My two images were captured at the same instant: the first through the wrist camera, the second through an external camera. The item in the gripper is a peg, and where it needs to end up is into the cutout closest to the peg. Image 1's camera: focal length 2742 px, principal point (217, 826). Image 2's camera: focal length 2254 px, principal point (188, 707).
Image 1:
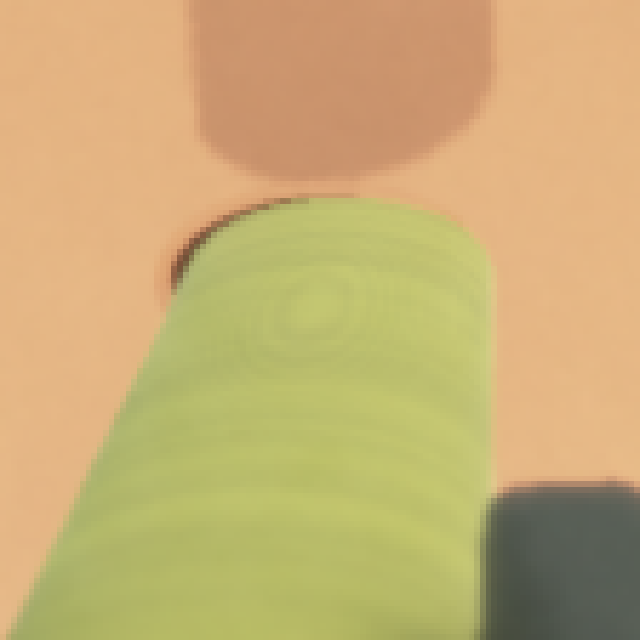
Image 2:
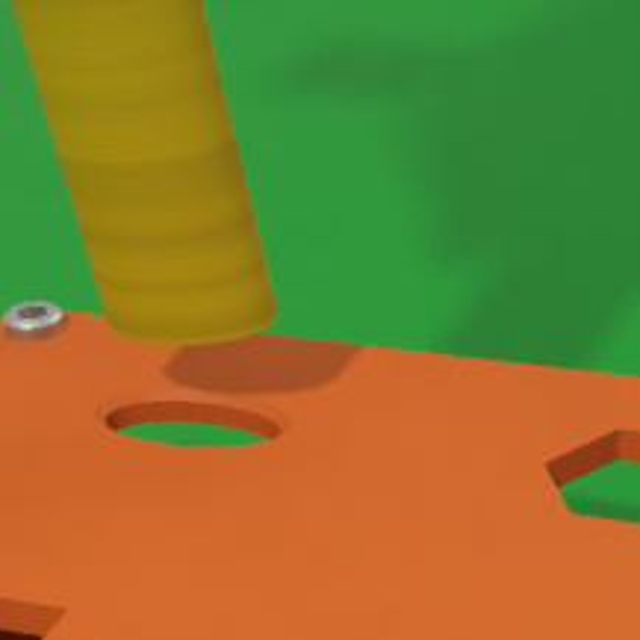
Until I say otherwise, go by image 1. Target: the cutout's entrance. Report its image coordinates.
(319, 276)
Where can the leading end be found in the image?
(339, 276)
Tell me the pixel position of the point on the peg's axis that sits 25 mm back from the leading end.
(314, 377)
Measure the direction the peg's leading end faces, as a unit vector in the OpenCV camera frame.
[0.09, -0.40, 0.91]
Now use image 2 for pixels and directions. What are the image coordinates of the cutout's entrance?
(191, 417)
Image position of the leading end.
(192, 319)
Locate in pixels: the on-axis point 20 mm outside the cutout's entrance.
(176, 232)
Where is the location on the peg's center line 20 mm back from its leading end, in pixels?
(143, 136)
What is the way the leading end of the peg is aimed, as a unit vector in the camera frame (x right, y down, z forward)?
[0.23, 0.75, 0.62]
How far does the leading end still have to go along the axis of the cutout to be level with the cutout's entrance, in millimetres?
11 mm
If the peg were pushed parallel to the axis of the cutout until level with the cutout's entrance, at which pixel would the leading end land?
(200, 415)
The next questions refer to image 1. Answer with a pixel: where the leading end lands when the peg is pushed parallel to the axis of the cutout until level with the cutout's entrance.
(330, 266)
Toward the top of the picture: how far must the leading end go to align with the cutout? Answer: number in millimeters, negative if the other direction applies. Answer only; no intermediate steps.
-1
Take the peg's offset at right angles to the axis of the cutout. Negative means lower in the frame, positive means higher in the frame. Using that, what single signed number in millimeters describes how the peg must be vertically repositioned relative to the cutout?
-1 mm
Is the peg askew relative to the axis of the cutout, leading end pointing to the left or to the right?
Right
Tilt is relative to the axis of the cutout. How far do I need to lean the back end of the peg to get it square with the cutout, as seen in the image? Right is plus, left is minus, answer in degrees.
6°
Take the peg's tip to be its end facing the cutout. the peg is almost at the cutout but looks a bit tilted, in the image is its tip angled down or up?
its tip is angled up.
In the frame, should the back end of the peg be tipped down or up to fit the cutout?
up
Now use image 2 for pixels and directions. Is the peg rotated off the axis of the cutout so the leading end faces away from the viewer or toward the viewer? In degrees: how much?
5° away
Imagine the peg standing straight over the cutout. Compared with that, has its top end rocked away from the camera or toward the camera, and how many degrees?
Toward the camera, 5 degrees.
